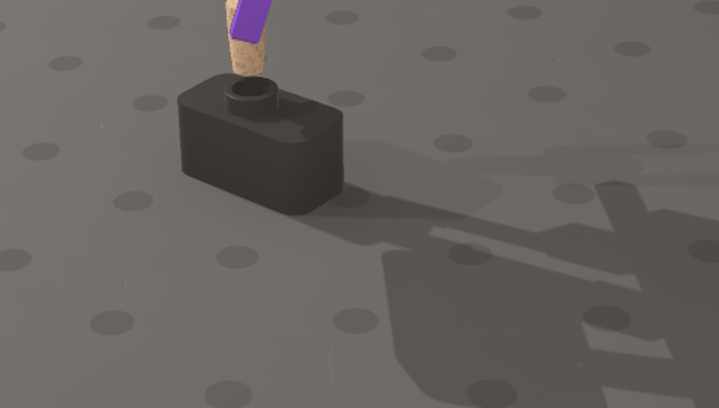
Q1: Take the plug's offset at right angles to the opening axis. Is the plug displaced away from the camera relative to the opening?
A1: Yes
